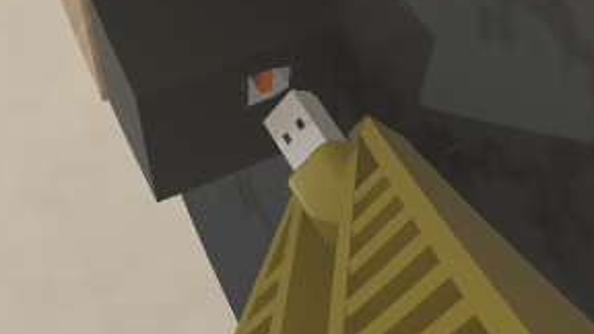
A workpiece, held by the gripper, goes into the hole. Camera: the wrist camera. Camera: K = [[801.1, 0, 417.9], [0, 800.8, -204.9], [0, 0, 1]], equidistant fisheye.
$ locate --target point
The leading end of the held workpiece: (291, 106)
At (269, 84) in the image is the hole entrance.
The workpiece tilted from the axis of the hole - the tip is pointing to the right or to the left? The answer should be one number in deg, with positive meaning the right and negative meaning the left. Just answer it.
0
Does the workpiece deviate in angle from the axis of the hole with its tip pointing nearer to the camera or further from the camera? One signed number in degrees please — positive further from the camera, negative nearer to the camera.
0
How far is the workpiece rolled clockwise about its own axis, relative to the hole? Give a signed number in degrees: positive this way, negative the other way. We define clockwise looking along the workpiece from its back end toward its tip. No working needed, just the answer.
39
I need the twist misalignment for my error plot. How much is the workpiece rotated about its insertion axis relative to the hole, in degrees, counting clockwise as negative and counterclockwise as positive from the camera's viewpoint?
-39°
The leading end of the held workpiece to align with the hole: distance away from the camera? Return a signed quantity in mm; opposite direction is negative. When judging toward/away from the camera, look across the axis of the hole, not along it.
-0.4
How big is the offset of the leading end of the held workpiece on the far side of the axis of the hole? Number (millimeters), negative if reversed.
0.4
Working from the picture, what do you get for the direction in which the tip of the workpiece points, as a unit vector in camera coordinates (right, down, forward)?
[-0.56, -0.52, 0.64]
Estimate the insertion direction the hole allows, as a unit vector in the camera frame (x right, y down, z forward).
[-0.56, -0.52, 0.64]
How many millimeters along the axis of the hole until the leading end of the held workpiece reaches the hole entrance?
5.6 mm
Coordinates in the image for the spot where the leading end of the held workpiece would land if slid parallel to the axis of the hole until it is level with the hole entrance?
(275, 81)
